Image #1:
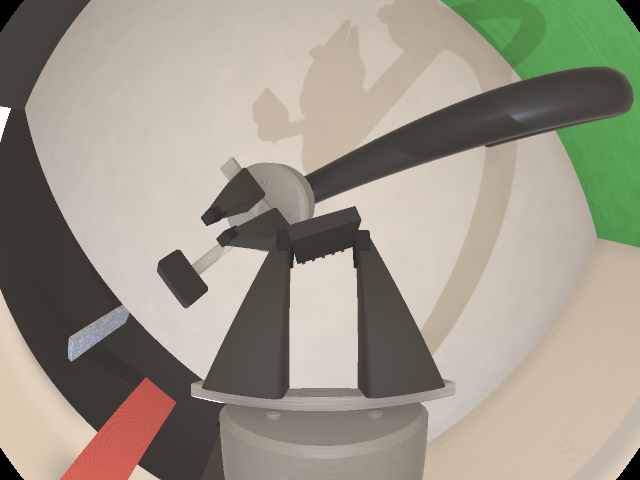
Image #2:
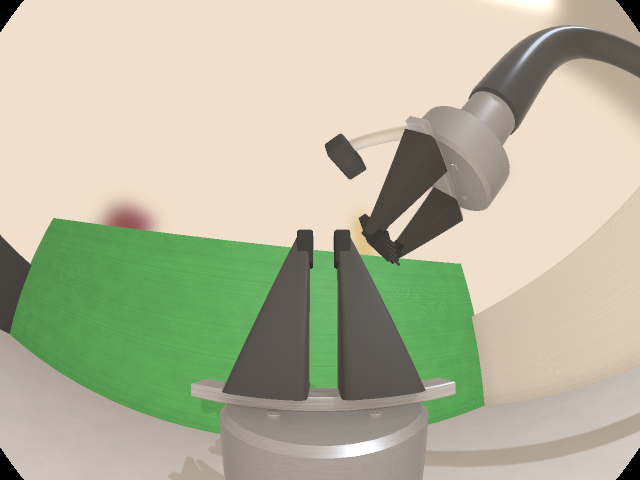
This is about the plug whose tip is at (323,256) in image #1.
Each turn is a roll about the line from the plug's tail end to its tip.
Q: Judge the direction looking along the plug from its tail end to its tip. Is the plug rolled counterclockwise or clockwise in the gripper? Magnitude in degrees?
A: 18° counterclockwise

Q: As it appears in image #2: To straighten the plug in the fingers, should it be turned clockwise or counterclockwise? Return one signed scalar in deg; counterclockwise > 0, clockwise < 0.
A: 18

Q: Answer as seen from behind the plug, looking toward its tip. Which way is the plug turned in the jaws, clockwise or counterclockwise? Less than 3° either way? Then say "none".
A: Counterclockwise

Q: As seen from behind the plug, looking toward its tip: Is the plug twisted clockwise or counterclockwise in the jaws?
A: Counterclockwise
